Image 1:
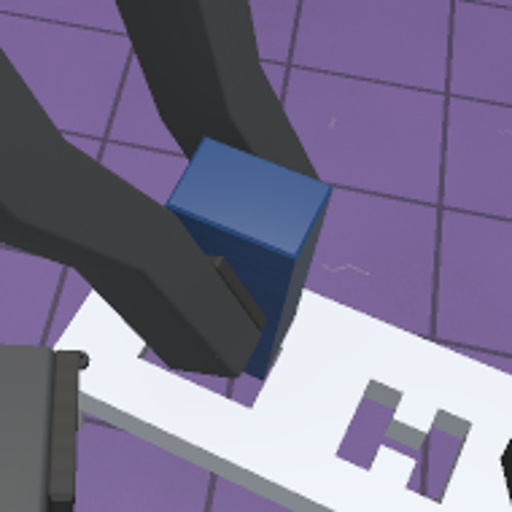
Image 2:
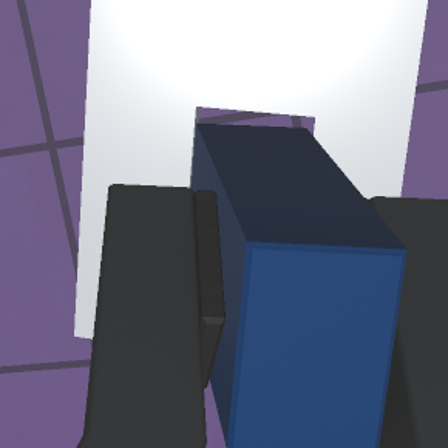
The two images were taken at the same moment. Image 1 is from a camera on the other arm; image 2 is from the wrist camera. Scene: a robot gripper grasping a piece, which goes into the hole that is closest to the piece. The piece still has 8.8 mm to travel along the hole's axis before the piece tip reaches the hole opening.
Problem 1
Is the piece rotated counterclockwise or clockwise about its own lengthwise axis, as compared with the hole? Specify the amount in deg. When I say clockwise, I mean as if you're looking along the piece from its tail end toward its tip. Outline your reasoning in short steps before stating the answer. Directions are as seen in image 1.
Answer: Across its tip, its midline runs from (174, 304) to (276, 349)
Matched to the hole, that would run from (174, 304) to (276, 349)
So it's rolled about 0°
=> 0 degrees
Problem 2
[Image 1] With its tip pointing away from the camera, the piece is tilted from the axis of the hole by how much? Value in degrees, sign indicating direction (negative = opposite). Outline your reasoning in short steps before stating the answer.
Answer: If it were straight, the piece would be seen about 39° from end-on
It's seen about 27° from end-on
Its tail end leans 39 - 27 = 12° toward the camera, so its tip points away from the camera
=> 12
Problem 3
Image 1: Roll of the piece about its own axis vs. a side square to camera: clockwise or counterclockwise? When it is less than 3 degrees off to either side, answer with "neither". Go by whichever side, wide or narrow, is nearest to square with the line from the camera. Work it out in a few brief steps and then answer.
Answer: Across its tip, its midline runs from (174, 304) to (276, 349)
Square to the camera, that would run from (170, 317) to (280, 336)
So it's rolled about 15° clockwise
=> clockwise
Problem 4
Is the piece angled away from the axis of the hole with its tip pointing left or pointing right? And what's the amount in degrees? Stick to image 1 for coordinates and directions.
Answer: right, 2 degrees
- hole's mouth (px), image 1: (210, 352)
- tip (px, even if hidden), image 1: (224, 326)
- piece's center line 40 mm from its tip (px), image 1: (246, 210)
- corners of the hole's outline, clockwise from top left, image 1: (172, 299), (283, 347), (251, 409), (137, 357)
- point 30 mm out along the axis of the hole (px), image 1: (239, 247)
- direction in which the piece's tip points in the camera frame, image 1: [0.09, 0.45, 0.89]
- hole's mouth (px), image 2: (247, 191)
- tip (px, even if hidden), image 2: (243, 201)
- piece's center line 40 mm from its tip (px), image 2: (305, 334)
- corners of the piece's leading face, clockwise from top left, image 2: (199, 126), (301, 130), (285, 274), (187, 269)
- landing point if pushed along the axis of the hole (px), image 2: (247, 182)
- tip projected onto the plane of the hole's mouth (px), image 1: (216, 355)
